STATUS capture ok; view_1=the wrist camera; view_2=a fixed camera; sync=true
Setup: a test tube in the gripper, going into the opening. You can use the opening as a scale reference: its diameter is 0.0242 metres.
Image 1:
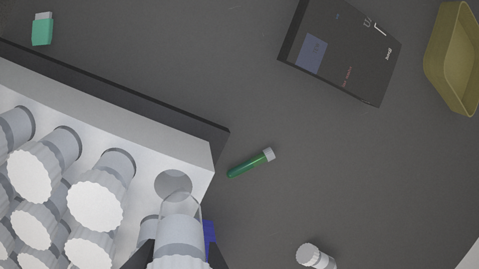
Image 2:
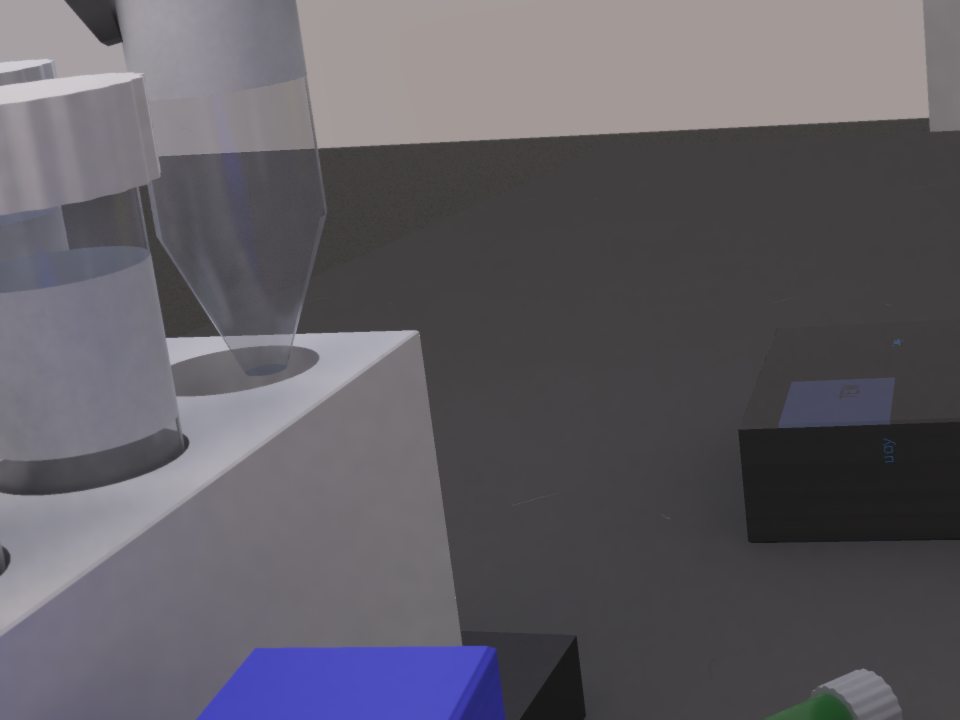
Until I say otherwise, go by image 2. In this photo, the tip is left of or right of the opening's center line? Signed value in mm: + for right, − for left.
4.5
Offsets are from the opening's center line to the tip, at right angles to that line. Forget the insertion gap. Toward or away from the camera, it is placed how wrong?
Too much toward the camera
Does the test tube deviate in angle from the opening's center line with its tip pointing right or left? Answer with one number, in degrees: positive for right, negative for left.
0.0
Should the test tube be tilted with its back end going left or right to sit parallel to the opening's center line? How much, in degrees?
0.0°
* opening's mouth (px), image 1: (173, 186)
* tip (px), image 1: (181, 190)
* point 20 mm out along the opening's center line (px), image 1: (171, 205)
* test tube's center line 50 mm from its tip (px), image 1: (179, 248)
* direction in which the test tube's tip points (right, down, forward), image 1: [-0.19, -0.33, 0.92]
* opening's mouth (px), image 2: (232, 369)
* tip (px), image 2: (266, 370)
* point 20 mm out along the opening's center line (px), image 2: (208, 228)
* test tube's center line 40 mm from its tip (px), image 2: (218, 76)
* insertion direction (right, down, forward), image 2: [0.12, 0.96, 0.26]
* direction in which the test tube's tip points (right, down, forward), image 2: [0.12, 0.96, 0.26]
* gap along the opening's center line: 0.2 mm
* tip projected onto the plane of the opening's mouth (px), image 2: (266, 371)
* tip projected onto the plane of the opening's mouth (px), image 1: (181, 190)
